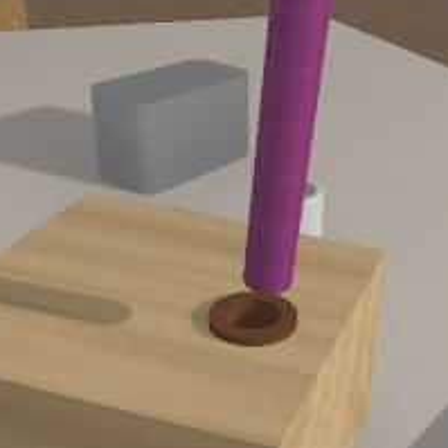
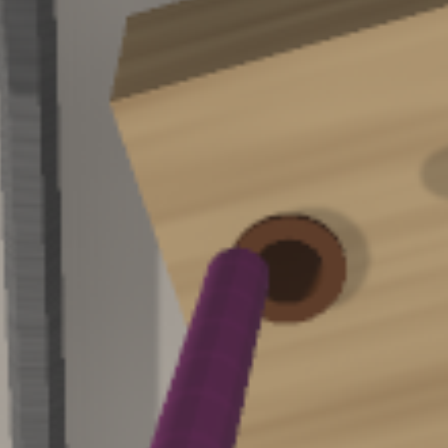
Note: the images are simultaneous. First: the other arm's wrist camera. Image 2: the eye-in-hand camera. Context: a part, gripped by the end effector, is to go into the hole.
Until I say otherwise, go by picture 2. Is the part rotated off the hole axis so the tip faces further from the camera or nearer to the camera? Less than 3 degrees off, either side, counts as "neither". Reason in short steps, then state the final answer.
If it were straight, the part would be seen about 26° from end-on
It's seen about 24° from end-on
Its rear end leans 26 - 24 = 2° nearer to the camera, so its tip points further from the camera
Final answer: neither
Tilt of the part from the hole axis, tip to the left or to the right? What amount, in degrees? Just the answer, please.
right, 7 degrees
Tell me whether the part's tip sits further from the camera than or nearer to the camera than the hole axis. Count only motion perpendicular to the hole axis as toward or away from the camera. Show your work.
Picture 2: tip at (238, 276), hole at (287, 271)
Picture 1: tip at (267, 279), hole at (253, 313)
Let g be the gap along the axis, d the offset away from picture 2's camera, and s the offset to the right in picture 2
s ≈ -5.1 mm
In picture 2 it looks -0.2 mm out along the axis: 0.44 g + 0.9 d + 0.04 s = -0.2
In picture 1 it looks 4.3 mm out along the axis: 0.84 g + 0.46 d + 0.29 s = 4.3
Solving: g = 9.4 mm, d = -4.6 mm
Final answer: nearer
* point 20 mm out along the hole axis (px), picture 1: (254, 180)
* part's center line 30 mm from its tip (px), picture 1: (295, 51)
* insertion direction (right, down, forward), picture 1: [-0.07, 0.88, 0.47]
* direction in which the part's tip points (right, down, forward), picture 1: [-0.16, 0.82, 0.56]
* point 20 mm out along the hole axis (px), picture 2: (300, 368)
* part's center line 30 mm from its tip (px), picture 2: (196, 433)
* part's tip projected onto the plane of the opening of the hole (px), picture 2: (236, 236)
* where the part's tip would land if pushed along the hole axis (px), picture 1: (266, 341)
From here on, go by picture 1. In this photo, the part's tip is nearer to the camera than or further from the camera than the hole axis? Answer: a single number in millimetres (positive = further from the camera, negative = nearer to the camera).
-6.6
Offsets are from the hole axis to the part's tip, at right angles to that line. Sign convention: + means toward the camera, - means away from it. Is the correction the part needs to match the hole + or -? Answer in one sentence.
The correction is -.
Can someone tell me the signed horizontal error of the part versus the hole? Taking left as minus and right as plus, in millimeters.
+1.8 mm
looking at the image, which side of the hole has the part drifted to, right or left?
right
